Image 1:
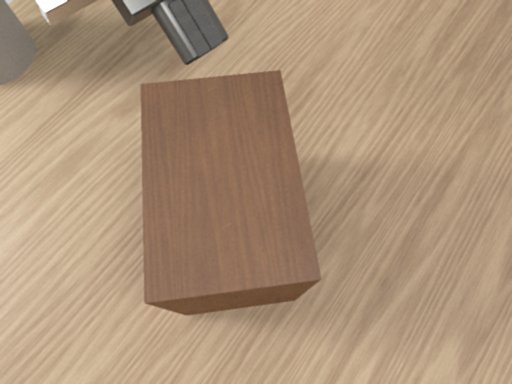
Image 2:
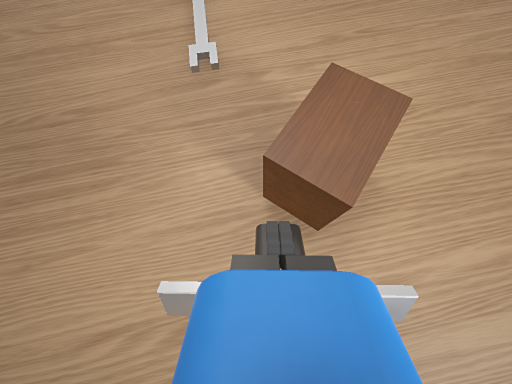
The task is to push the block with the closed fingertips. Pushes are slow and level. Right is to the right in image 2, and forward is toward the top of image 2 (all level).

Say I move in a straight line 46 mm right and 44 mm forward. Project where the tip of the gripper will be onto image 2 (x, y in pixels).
(341, 166)

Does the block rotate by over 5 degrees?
Yes
